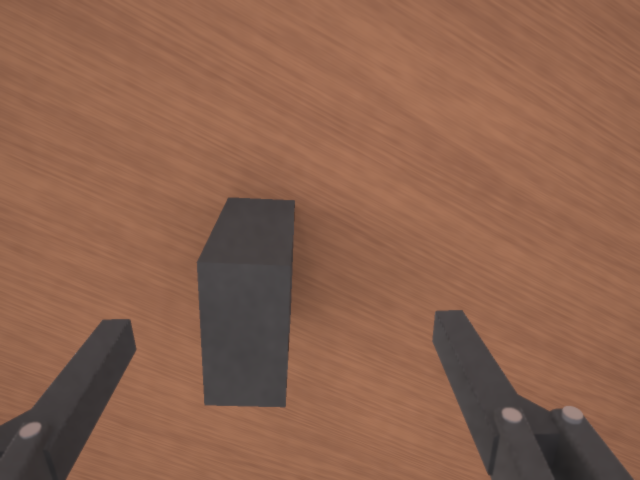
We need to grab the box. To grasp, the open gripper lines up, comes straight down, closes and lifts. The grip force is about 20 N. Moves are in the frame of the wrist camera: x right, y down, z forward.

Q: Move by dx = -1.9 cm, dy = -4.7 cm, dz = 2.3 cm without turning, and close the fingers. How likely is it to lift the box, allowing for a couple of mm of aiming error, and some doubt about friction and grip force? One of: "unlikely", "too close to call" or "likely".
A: unlikely

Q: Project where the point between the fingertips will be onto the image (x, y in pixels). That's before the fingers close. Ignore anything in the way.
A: (242, 203)
